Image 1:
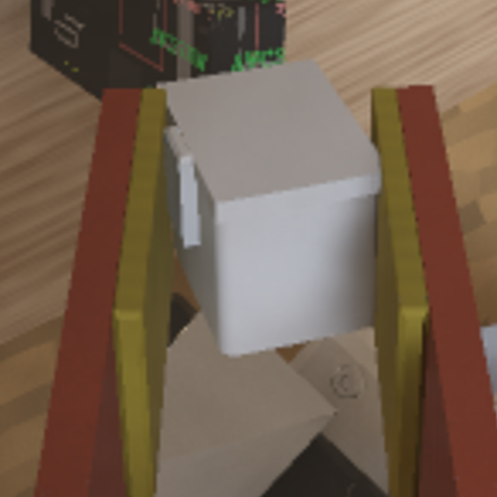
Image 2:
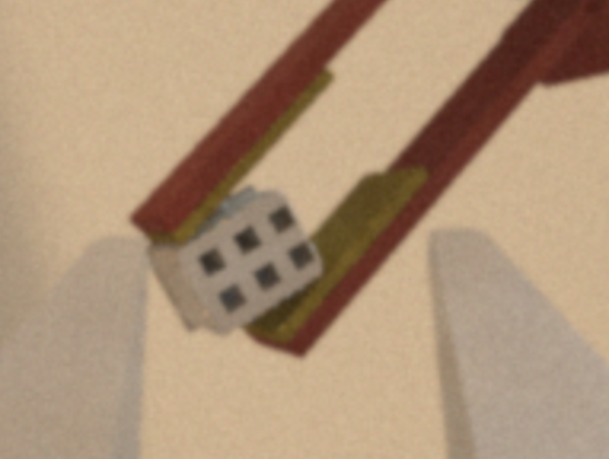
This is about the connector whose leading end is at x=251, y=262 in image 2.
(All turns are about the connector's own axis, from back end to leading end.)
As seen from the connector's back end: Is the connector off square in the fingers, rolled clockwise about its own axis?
no
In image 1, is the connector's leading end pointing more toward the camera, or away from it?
away
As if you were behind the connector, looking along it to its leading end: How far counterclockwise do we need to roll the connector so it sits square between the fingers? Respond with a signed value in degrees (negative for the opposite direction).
-17
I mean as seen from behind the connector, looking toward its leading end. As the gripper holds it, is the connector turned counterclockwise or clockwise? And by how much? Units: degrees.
17° counterclockwise
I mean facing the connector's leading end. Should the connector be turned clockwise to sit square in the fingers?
no
